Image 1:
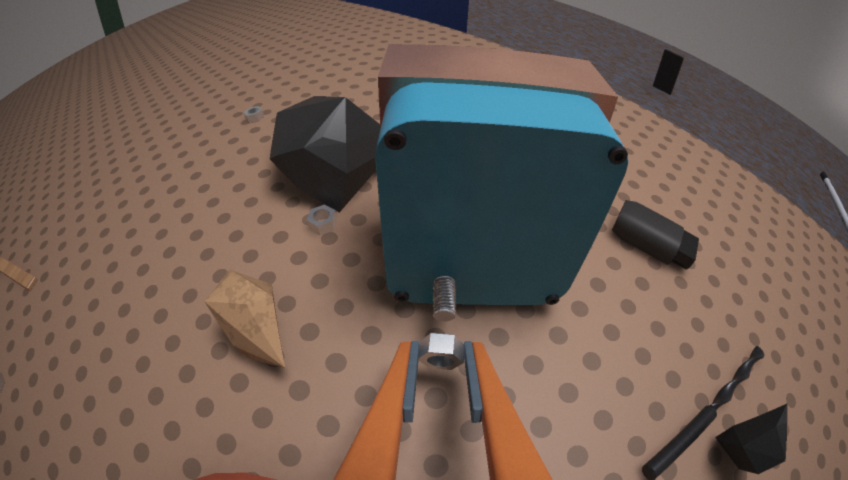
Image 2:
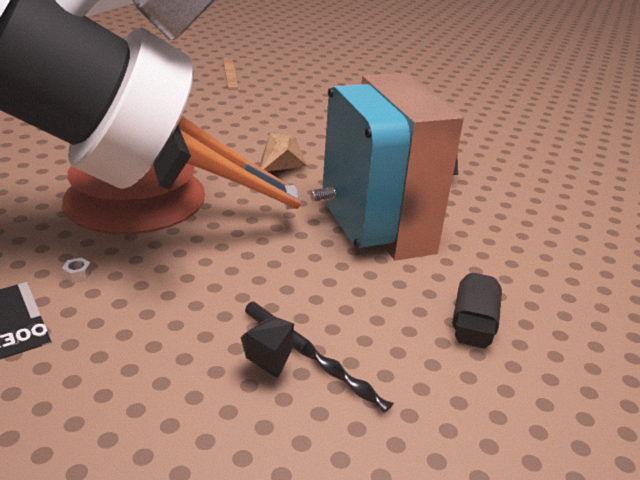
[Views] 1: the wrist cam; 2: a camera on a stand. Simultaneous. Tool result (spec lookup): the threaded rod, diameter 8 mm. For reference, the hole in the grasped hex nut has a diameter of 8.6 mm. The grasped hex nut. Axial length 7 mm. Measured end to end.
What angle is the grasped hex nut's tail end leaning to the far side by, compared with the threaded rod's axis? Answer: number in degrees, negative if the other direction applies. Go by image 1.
-1
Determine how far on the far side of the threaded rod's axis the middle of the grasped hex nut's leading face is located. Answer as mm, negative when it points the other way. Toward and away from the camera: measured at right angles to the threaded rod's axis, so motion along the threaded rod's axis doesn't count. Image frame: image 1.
-0.2
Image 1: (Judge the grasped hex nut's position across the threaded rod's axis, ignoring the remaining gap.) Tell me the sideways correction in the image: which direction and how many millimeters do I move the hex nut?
Right, 0.6 mm
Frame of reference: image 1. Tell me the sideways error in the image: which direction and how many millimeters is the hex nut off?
Left, 0.6 mm
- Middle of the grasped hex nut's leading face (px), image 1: [442, 342]
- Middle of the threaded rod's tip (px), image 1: [444, 316]
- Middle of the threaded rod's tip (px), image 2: [312, 195]
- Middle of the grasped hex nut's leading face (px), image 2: [296, 196]
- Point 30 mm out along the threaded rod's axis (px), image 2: [265, 201]
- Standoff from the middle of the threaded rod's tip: 10.1 mm
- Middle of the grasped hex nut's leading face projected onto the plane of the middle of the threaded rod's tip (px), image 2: [311, 195]
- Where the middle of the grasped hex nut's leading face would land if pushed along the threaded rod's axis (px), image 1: [442, 316]
